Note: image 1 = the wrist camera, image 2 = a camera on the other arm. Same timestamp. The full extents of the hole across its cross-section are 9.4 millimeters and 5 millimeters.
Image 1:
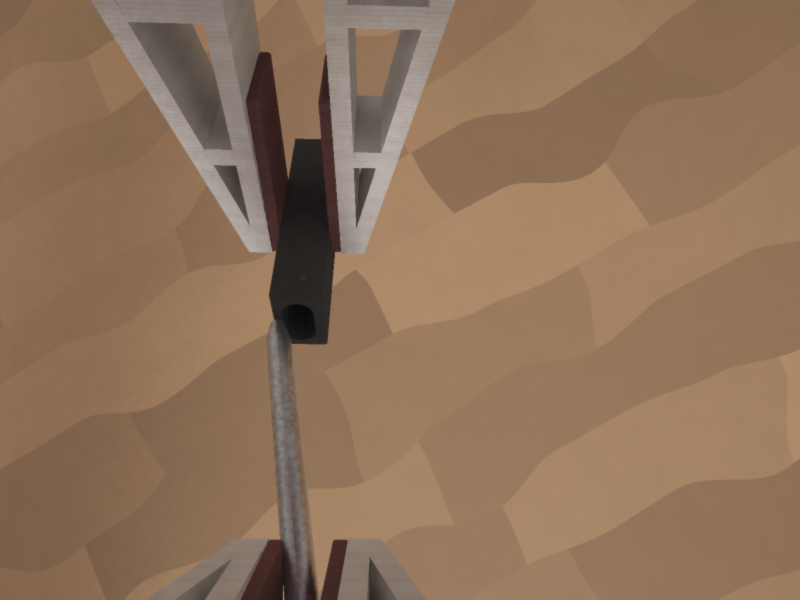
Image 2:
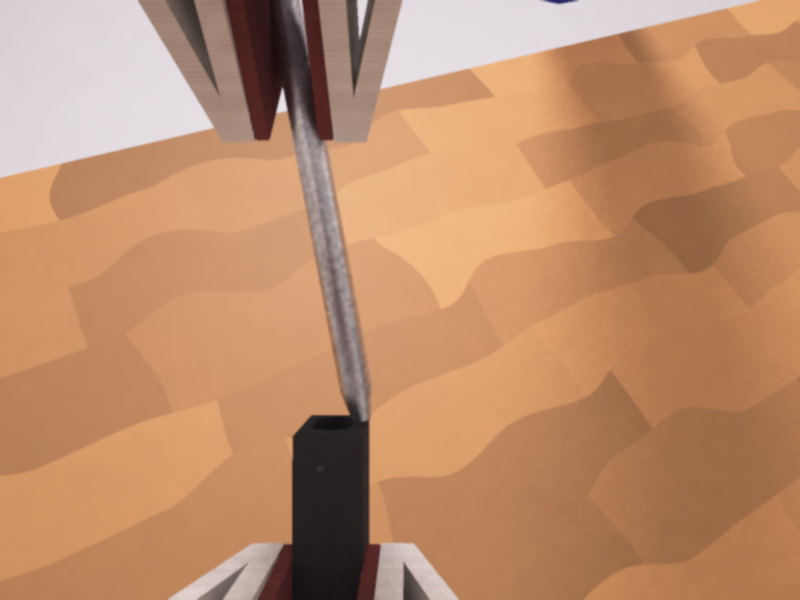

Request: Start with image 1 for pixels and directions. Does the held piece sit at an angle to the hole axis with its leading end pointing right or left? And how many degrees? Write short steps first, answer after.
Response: Leading end at [278, 329]
30 mm back along its center line: [293, 506]
If it were straight, that would be at [251, 510]
The difference has a component of 42.1 px right
At about 7.69 px/mm, that's 42.1 / 7.69 = 5.5 mm
Its rear end leans asin(5.5 / 30) = 11° that way, so its leading end points left
=> left, 11°

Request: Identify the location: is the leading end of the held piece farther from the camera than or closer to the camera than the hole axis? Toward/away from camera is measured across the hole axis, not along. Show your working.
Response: Image 1: leading end at [278, 329], hole at [299, 322]
Image 2: leading end at [362, 418], hole at [334, 422]
Let g be the gap along the axis, d the offset away from image 1's camera, and s the offset to the right in image 1
s ≈ -3.2 mm
In image 1 it looks 1.4 mm out along the axis: 0.8 g + 0.6 d + 0.01 s = 1.4
In image 2 it looks 0.5 mm out along the axis: 0.98 g + 0.17 d + 0.05 s = 0.5
Solving: g = 0.3 mm, d = 1.9 mm
=> farther

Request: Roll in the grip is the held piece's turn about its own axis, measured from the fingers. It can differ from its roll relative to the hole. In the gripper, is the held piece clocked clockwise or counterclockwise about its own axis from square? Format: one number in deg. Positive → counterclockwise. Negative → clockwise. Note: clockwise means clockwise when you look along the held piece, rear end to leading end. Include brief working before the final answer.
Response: Across its leading end, its midline runs from [271, 330] to [285, 328]
Square in the fingers, that would run from [271, 330] to [285, 328]
So it's rolled about 0°
=> 0

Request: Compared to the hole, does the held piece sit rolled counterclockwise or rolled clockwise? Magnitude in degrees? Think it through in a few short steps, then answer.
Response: Across its leading end, its midline runs from [271, 330] to [285, 328]
Matched to the hole, that would run from [271, 330] to [285, 328]
So it's rolled about 0°
=> 0°

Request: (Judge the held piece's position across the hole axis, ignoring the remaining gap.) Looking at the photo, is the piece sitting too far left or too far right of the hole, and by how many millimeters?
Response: Too far left, 3.2 mm
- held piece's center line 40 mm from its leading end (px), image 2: [304, 112]
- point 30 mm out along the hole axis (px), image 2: [334, 185]
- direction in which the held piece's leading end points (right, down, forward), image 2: [0.19, 0.98, -0.01]
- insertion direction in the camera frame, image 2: [0.00, 1.00, -0.01]
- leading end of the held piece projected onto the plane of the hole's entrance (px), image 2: [362, 421]
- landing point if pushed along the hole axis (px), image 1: [278, 327]
